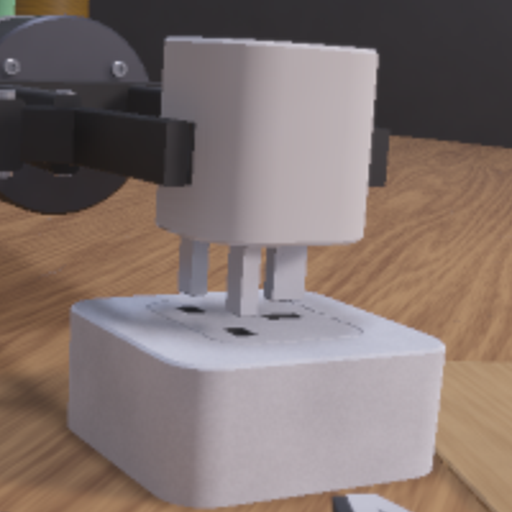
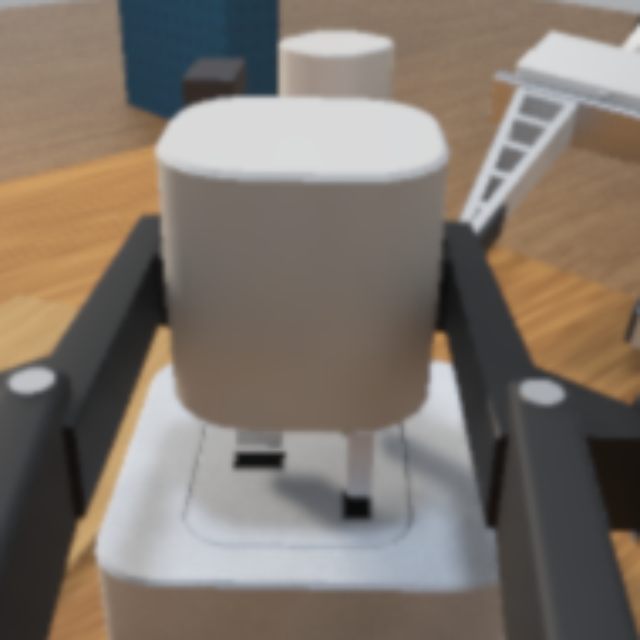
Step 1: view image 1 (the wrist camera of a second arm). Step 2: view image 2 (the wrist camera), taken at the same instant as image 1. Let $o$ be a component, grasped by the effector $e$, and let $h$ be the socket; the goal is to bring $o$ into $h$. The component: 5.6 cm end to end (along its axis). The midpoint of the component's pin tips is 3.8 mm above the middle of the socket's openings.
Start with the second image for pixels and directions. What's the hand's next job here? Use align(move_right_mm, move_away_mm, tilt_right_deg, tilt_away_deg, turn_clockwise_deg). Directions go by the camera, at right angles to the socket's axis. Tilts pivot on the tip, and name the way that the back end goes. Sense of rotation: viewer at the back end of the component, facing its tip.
align(-0.2, -0.4, 0, 0, 0)
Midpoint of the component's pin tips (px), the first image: (253, 301)
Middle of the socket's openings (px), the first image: (252, 318)
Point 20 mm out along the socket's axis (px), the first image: (258, 227)
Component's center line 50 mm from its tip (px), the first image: (269, 71)
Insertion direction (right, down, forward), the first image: [-0.07, 0.94, 0.34]
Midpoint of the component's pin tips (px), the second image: (303, 442)
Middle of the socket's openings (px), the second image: (301, 461)
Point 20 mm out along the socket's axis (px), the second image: (302, 364)
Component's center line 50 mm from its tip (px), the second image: (304, 170)
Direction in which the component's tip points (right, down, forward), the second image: [-0.02, 0.90, 0.44]
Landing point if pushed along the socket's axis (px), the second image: (303, 459)
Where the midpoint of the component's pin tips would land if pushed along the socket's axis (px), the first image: (252, 318)
